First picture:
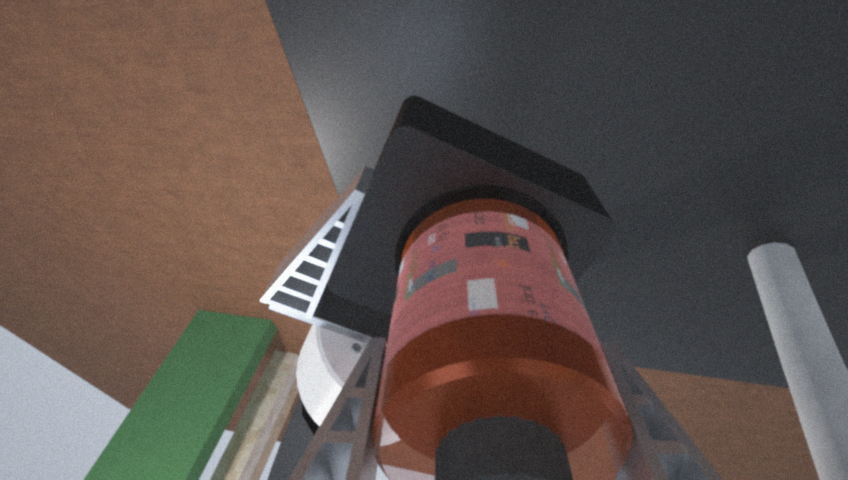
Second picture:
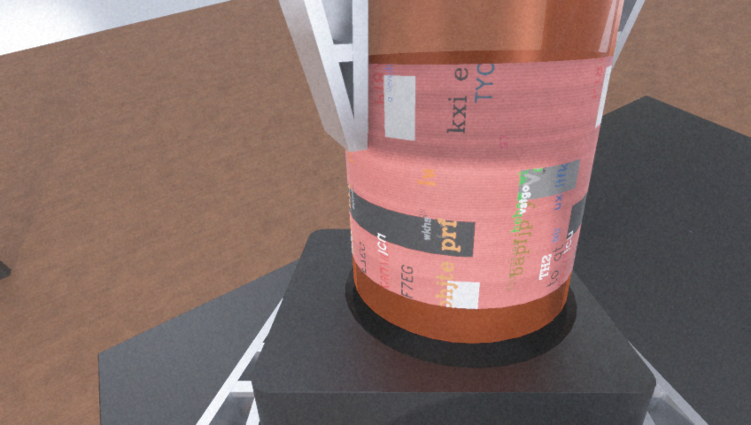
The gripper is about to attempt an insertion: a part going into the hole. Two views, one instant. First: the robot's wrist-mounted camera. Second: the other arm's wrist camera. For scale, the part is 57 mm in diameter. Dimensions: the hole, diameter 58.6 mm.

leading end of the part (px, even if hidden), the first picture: (480, 267)
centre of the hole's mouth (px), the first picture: (480, 263)
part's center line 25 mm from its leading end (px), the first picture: (485, 314)
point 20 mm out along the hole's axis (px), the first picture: (484, 298)
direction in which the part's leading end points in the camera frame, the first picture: [0.04, -0.51, 0.86]
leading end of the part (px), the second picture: (455, 276)
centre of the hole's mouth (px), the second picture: (455, 282)
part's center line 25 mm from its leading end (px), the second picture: (460, 193)
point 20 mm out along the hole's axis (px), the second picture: (458, 219)
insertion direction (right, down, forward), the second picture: [0.03, 0.92, 0.40]
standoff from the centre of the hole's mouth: 2 mm
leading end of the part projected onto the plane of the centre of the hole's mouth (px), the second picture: (455, 283)
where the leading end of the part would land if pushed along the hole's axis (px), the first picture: (480, 264)

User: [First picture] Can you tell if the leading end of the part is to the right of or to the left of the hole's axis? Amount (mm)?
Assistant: 0 mm

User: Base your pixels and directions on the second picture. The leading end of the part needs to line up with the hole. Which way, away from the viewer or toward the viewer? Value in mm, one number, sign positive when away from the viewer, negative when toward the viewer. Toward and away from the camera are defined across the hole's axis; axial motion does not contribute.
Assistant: 0
